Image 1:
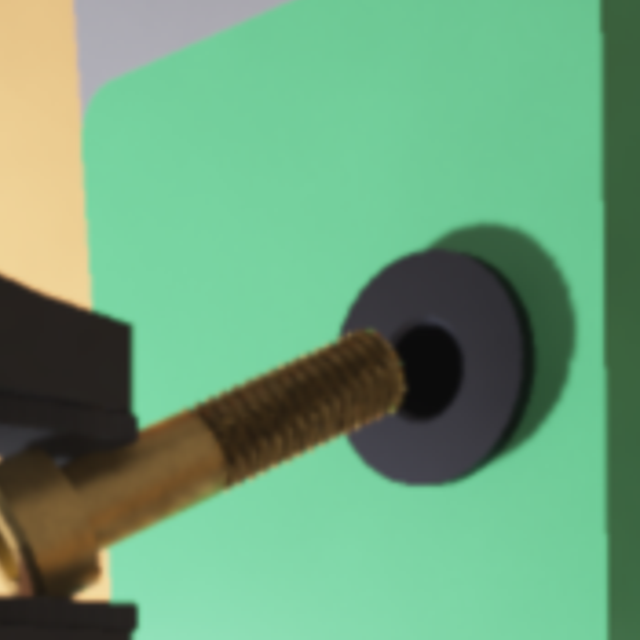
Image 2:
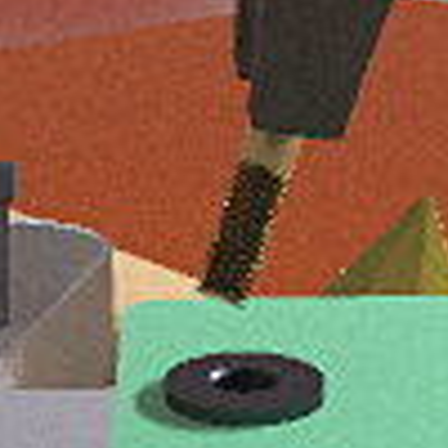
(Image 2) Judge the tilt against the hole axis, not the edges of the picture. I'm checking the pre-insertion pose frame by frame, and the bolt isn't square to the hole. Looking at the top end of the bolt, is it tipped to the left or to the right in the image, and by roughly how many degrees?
To the right, about 19°

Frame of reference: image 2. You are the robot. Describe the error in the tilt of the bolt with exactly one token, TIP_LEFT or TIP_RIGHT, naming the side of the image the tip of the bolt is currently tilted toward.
TIP_LEFT

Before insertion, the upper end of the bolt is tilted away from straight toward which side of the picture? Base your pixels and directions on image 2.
Right

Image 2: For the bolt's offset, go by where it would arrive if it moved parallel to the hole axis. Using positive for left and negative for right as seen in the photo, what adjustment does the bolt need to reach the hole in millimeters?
-3.4 mm

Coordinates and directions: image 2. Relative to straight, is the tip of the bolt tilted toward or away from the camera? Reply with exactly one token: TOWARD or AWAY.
TOWARD

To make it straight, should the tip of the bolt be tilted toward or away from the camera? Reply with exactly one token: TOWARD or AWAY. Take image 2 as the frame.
AWAY

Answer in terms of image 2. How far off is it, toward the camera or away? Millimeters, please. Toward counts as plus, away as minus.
-0.9 mm

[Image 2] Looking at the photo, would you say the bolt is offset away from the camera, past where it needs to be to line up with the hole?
Yes

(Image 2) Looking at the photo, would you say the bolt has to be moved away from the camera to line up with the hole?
No
